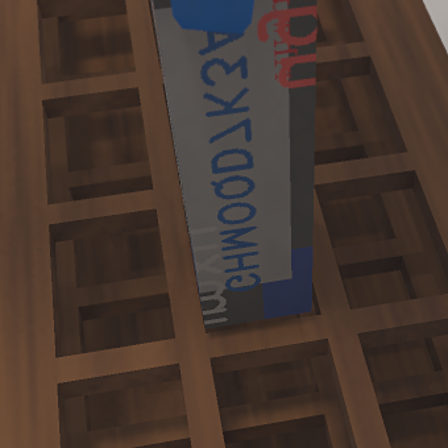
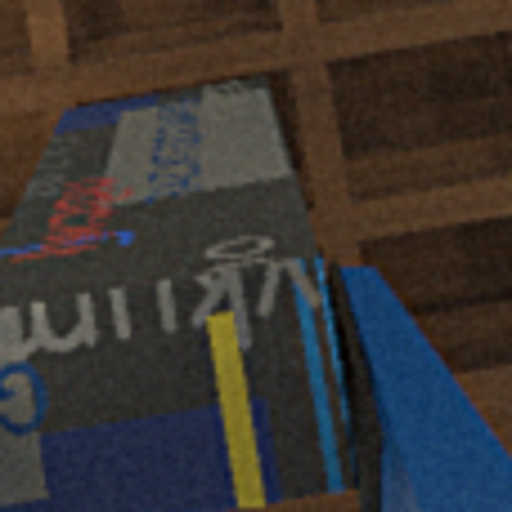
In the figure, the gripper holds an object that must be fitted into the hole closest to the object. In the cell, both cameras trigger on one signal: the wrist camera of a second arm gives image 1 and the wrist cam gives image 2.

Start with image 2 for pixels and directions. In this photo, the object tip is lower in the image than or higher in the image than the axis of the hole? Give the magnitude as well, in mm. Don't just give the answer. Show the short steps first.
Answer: Tip at (176, 157), hole at (195, 156)
Gap along the axis ≈ 2.8 mm
Pushed straight in, it lands at (176, 152)
Its miss has a component of 3.8 px toward the top of the picture
Scale that way ≈ 8.03 px/mm
Offset = 3.8 / 8.03 = 0.5 mm
Answer: 0.5 mm higher
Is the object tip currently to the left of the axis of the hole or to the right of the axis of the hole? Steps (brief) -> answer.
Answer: Tip at (176, 157), hole at (195, 156)
Gap along the axis ≈ 2.8 mm
Pushed straight in, it lands at (176, 152)
Its miss has a component of 19.4 px left
Scale that way ≈ 7.89 px/mm
Offset = 19.4 / 7.89 = 2.5 mm
Answer: left
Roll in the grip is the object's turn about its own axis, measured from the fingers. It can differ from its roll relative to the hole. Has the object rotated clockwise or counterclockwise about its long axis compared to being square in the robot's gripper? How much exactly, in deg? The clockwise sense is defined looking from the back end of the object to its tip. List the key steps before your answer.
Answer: Across its tip, its midline runs from (75, 174) to (276, 140)
Square in the fingers, that would run from (73, 153) to (278, 161)
So it's rolled about 12° counterclockwise
Answer: 12 degrees counterclockwise
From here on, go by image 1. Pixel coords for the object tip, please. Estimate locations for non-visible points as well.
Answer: (245, 257)
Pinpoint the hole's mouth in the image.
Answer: (249, 256)
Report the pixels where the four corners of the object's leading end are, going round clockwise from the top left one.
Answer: (184, 206), (280, 191), (311, 312), (205, 330)
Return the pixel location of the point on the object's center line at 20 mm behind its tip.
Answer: (237, 163)
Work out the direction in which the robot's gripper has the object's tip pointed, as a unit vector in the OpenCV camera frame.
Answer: [0.01, 0.55, 0.83]
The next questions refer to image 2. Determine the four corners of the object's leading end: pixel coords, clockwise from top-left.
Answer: (64, 109), (265, 75), (288, 205), (85, 239)
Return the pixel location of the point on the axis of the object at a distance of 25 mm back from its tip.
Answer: (173, 208)
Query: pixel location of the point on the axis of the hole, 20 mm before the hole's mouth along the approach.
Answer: (196, 194)
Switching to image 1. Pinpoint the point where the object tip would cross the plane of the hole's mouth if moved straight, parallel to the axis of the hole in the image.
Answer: (246, 268)
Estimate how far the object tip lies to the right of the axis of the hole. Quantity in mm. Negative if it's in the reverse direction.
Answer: -0.6
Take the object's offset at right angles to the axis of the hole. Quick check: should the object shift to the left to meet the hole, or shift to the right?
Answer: It should shift to the right.
